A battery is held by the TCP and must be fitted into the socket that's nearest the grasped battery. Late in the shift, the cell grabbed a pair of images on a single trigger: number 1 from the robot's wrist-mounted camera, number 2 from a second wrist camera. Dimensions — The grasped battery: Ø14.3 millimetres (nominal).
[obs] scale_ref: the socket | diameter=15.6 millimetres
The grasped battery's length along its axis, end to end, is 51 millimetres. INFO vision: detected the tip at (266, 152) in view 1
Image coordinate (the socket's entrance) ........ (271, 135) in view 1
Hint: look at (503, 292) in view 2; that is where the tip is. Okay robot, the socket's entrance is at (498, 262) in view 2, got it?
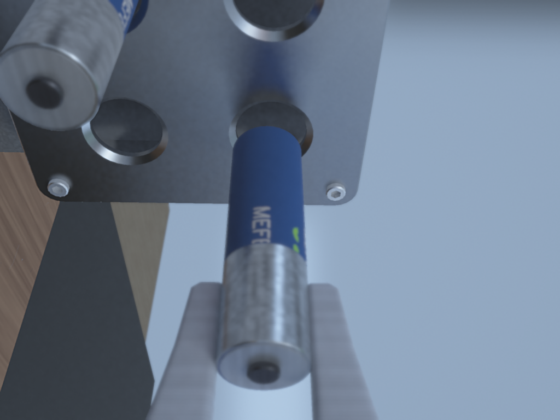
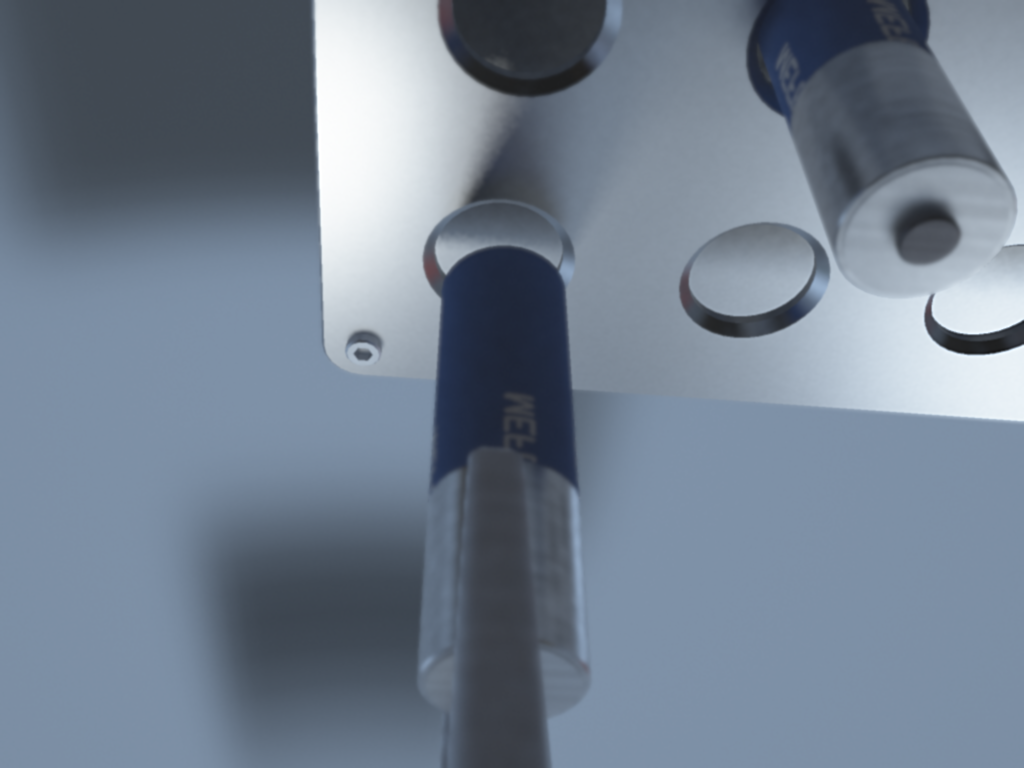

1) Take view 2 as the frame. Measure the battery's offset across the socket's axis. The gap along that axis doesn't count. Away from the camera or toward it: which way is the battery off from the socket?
toward

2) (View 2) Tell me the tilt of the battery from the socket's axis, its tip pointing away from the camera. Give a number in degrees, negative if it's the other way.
0

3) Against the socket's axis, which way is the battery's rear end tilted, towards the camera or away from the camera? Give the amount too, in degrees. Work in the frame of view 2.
0°
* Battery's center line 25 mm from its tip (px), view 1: (265, 242)
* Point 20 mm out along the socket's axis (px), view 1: (270, 199)
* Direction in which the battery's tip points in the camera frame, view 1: [-0.01, -0.71, 0.71]
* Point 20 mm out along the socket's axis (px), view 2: (498, 379)
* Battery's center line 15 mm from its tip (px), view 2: (503, 384)
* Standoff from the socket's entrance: 7 mm
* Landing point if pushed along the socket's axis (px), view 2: (503, 257)
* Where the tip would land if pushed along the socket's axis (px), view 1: (267, 133)
